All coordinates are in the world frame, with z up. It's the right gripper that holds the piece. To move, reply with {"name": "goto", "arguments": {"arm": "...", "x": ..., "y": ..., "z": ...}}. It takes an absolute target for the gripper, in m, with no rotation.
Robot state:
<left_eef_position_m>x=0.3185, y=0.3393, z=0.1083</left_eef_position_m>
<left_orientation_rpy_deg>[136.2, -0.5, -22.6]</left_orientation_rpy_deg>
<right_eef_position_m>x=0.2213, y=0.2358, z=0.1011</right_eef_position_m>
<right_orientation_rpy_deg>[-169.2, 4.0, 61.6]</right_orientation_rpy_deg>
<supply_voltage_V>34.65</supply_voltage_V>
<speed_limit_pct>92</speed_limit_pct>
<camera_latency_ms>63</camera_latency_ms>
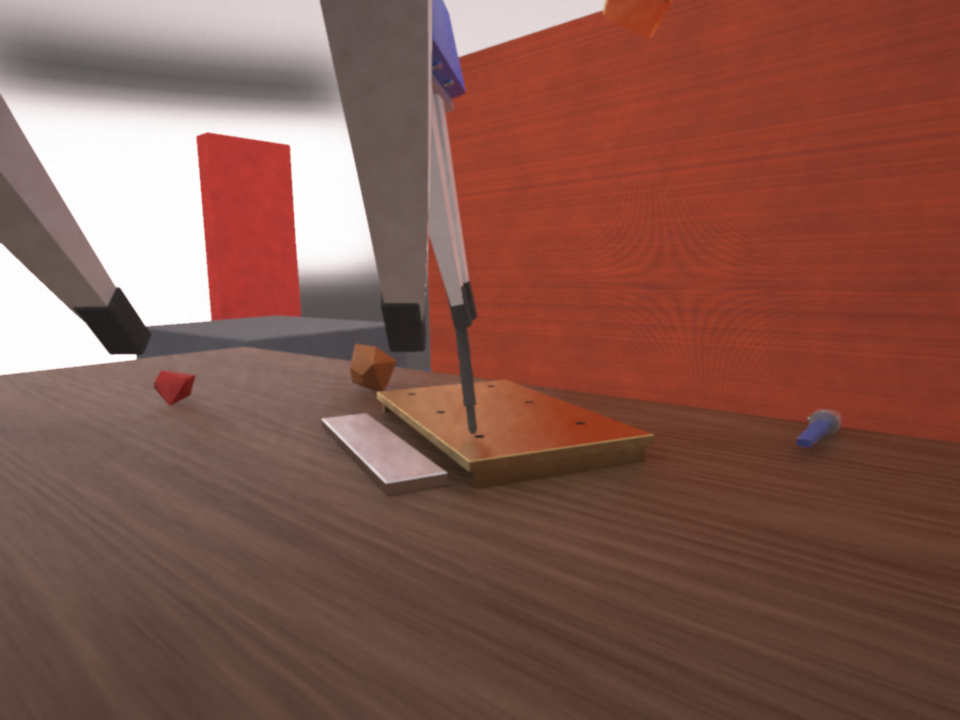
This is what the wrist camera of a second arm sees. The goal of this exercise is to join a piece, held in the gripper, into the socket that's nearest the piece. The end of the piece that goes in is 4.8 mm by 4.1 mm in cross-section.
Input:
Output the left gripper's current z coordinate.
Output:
0.1083
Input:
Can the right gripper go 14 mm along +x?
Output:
{"name": "goto", "arguments": {"arm": "right", "x": 0.2353, "y": 0.2358, "z": 0.1011}}
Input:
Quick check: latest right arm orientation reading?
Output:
[-169.2, 4.0, 61.6]
